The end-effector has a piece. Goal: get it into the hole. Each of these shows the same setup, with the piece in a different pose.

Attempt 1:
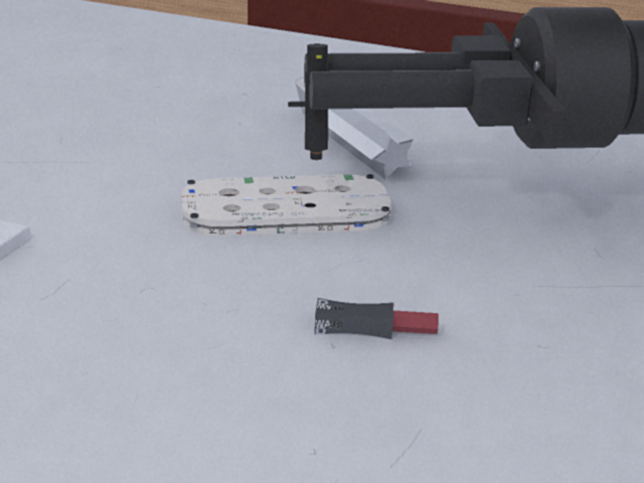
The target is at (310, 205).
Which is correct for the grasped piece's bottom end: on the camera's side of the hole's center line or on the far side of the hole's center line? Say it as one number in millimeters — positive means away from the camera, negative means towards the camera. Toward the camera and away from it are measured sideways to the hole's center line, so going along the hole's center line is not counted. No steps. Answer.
-0.3
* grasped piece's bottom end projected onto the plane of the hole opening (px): (314, 205)
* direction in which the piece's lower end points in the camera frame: [-0.01, 0.94, 0.34]

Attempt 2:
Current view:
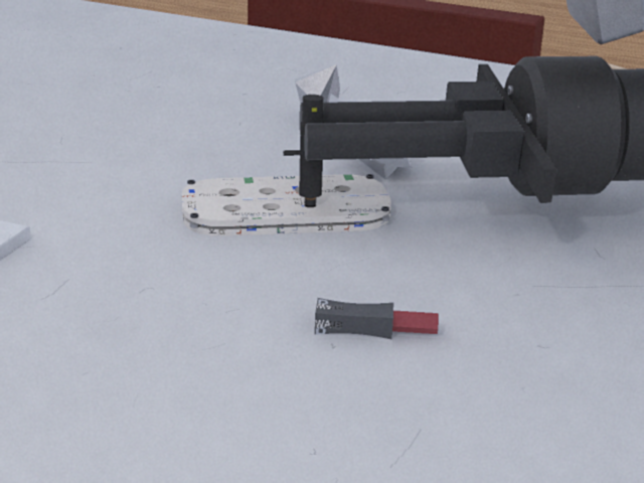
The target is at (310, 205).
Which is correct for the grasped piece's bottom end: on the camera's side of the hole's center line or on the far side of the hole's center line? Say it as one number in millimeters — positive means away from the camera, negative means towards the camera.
0.1
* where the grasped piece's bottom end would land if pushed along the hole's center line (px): (310, 205)
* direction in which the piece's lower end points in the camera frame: [-0.03, 0.90, 0.44]

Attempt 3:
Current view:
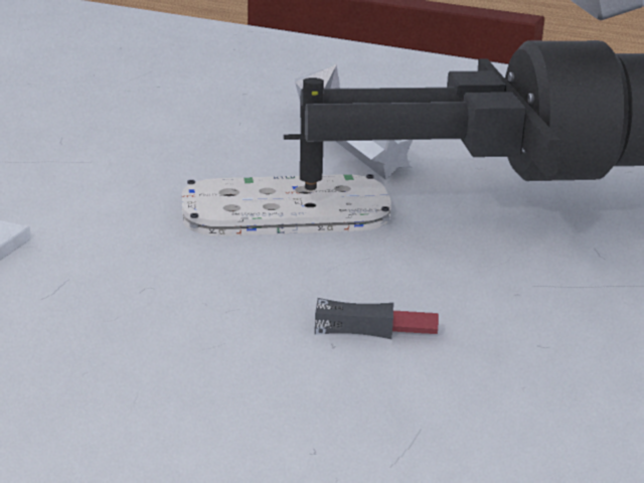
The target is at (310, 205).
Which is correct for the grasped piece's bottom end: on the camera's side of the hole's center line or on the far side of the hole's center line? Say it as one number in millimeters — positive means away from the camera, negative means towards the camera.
0.0
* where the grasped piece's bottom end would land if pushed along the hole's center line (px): (310, 205)
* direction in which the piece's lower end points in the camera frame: [-0.03, 0.90, 0.44]

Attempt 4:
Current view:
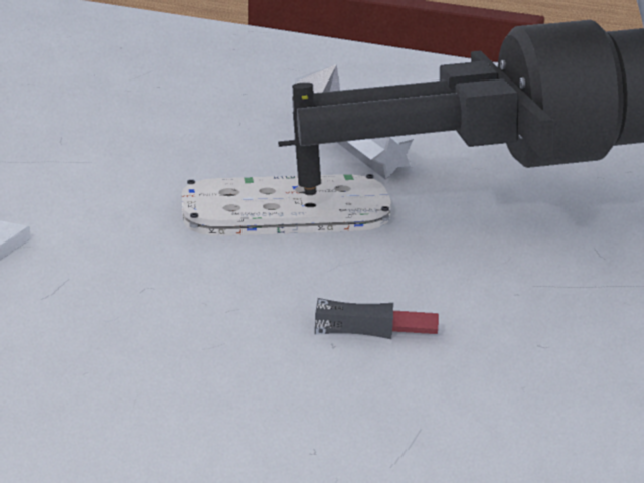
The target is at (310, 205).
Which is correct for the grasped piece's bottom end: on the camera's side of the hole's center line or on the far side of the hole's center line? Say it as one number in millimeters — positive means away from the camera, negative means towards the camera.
-3.5
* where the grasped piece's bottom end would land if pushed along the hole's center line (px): (310, 208)
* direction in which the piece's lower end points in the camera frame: [0.06, 0.91, 0.41]

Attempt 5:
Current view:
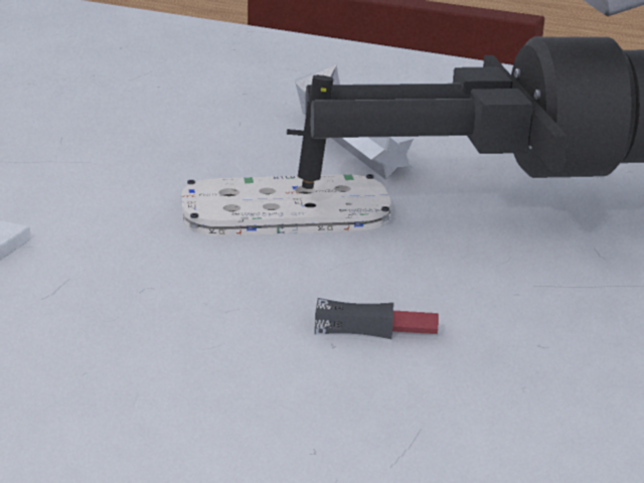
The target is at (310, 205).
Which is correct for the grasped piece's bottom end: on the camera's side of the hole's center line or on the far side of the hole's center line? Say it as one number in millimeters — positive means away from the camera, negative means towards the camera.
-3.9
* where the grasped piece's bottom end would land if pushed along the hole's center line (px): (307, 208)
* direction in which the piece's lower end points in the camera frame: [-0.14, 0.91, 0.38]

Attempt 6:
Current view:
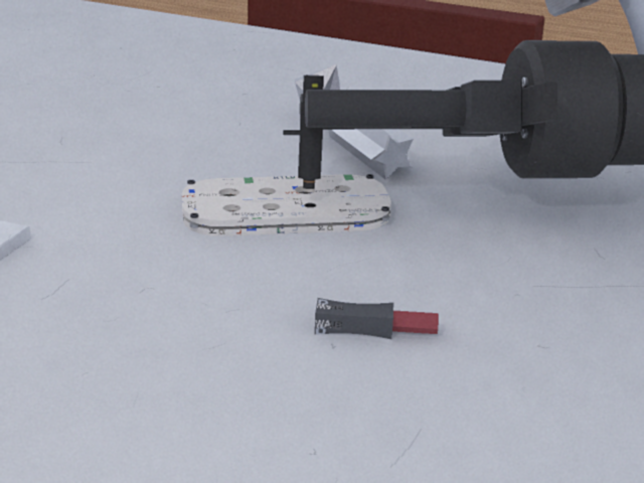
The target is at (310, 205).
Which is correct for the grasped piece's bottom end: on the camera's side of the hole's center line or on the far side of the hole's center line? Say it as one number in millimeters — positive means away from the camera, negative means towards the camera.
-0.7
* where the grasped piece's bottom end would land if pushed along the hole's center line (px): (308, 205)
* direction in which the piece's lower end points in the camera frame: [-0.05, 0.98, 0.20]

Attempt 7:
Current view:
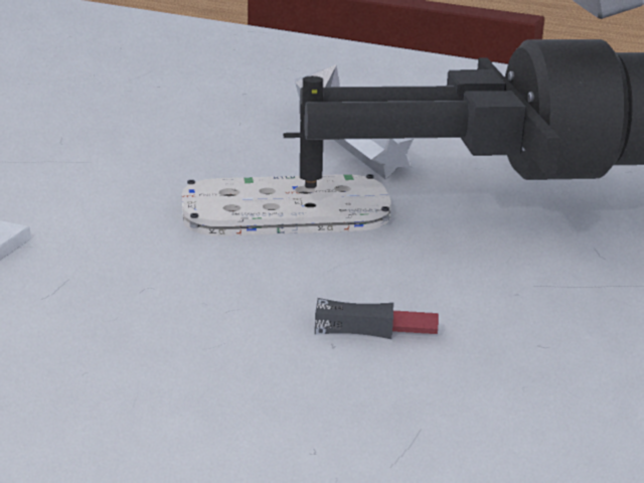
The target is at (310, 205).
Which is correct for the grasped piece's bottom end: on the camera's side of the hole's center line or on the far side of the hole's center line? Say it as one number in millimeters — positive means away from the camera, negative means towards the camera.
0.0
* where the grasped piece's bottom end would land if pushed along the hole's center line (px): (310, 205)
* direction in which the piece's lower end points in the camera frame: [-0.02, 0.89, 0.45]

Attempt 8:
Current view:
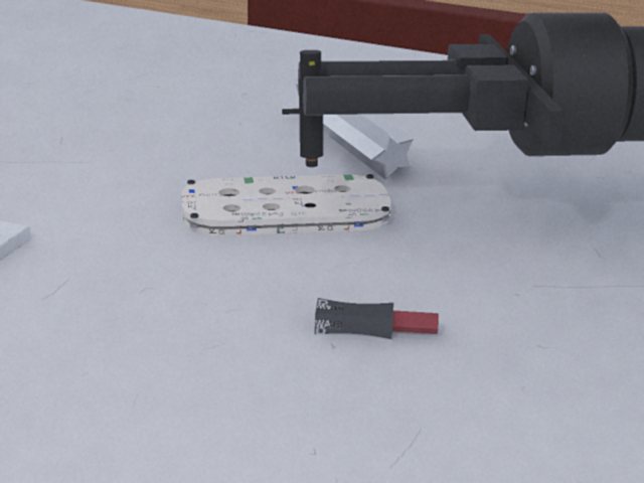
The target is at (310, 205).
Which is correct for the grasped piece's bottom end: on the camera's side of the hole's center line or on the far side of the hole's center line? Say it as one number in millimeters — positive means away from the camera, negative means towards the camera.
-7.1
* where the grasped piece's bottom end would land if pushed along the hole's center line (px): (310, 211)
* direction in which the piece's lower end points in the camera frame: [0.01, 0.93, 0.36]
